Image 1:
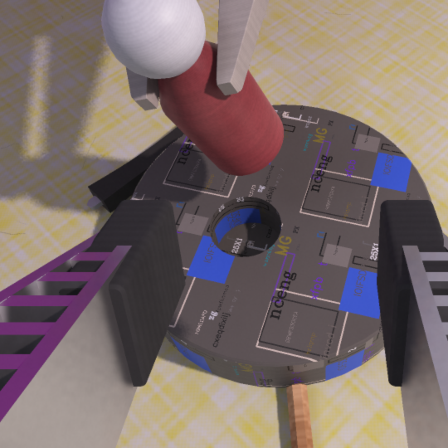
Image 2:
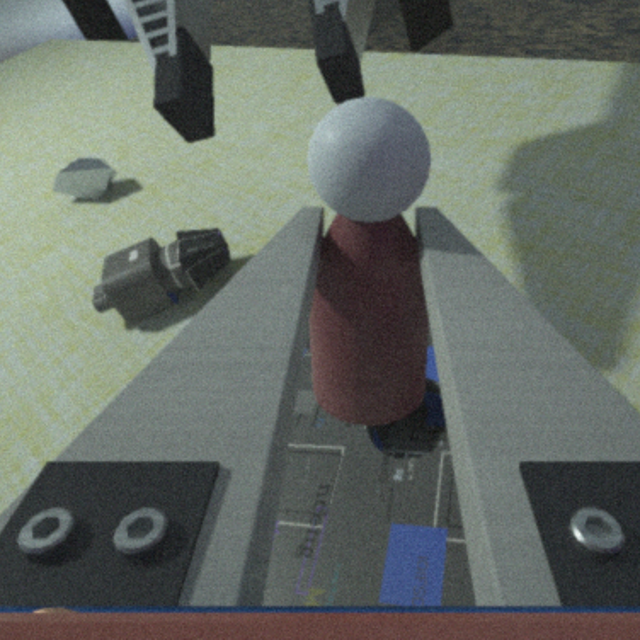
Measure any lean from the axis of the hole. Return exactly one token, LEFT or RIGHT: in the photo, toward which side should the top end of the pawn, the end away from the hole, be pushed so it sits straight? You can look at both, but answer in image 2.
LEFT
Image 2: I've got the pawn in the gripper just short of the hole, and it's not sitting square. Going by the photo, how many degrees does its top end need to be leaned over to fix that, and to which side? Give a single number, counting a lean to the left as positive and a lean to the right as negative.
19°
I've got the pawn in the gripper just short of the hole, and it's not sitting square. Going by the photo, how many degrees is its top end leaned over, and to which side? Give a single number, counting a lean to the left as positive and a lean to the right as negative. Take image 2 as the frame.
-19°
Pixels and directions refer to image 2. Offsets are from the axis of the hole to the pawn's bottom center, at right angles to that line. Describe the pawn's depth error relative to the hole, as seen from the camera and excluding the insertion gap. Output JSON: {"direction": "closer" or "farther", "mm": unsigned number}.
{"direction": "closer", "mm": 11.1}
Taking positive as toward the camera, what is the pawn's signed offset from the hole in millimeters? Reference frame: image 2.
+11.1 mm
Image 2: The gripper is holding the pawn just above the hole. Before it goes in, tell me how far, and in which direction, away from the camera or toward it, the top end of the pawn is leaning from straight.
7 degrees, away from the camera
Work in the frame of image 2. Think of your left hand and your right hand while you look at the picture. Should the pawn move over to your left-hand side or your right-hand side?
It should move over to the right-hand side.
